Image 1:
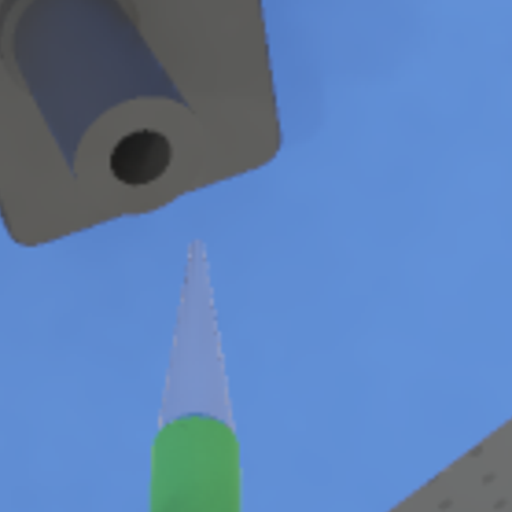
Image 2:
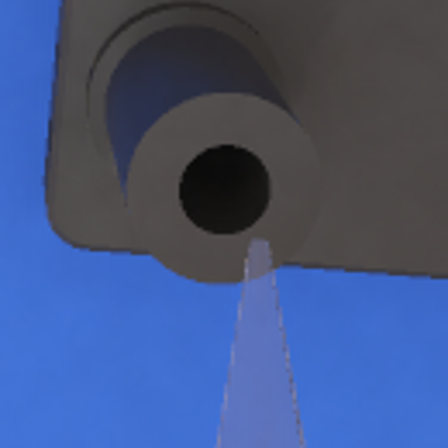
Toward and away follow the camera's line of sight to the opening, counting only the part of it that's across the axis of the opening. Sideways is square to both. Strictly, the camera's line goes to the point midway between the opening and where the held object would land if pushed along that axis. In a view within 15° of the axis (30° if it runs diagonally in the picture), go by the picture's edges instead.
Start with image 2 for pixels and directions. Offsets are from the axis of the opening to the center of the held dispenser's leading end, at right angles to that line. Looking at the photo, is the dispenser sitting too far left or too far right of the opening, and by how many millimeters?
Too far right, 0.7 mm
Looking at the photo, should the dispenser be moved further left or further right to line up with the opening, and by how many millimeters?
Further left, 0.7 mm
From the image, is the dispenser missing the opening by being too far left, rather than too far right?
No
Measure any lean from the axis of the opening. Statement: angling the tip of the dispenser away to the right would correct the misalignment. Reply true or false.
false
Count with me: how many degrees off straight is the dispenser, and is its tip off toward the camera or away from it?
14 degrees, toward the camera.
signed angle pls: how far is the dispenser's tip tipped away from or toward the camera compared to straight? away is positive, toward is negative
-14°
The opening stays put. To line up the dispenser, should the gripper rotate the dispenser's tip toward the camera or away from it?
Rotate the tip 14° away from the camera.
